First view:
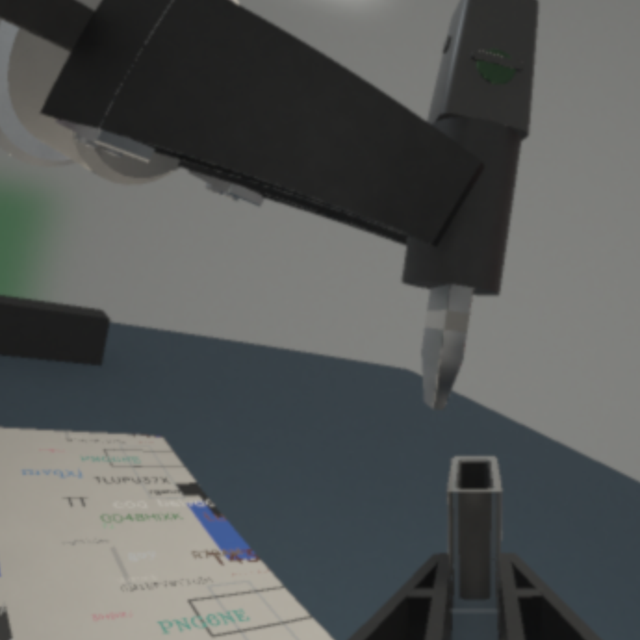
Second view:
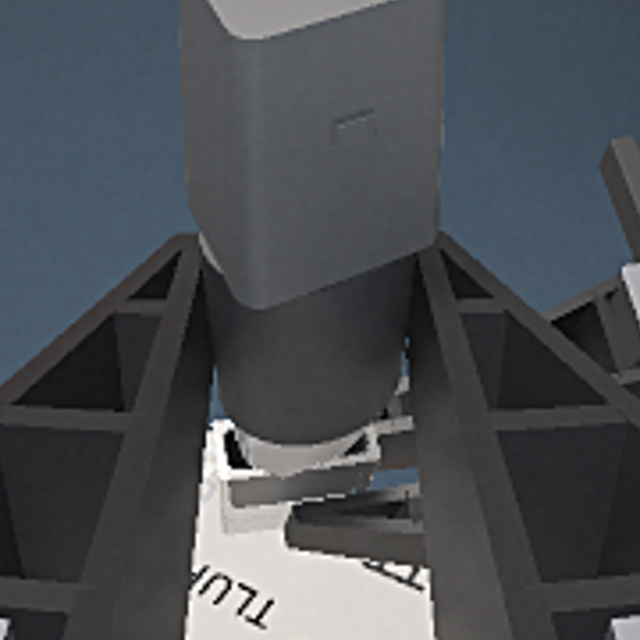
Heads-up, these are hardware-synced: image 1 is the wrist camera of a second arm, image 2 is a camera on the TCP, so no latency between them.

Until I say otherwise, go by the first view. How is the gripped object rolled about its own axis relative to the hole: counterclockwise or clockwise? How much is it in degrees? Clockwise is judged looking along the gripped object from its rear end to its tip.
15° counterclockwise
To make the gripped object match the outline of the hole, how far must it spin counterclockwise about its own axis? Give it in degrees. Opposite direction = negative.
-15
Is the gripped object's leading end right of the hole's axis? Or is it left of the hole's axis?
left
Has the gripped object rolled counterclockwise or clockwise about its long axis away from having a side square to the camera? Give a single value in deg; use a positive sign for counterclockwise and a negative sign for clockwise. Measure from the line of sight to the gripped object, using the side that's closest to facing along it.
12
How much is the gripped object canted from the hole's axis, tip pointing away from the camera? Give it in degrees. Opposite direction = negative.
-1
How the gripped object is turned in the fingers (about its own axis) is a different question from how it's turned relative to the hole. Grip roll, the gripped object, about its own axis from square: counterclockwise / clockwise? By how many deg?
25° counterclockwise
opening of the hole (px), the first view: (474, 472)
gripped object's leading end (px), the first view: (433, 405)
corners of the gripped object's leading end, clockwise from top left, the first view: (424, 401), (434, 402), (443, 410), (432, 409)
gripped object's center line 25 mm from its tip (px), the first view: (452, 275)
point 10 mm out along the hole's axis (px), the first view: (474, 422)
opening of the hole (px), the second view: (296, 441)
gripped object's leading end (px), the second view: (310, 460)
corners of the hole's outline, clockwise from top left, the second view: (224, 431), (359, 414), (367, 450), (230, 468)
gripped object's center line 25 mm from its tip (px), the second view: (310, 365)
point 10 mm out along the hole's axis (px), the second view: (299, 417)
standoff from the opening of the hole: 13.3 mm
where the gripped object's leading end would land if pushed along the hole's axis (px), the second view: (305, 488)
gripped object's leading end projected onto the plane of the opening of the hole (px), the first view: (434, 473)
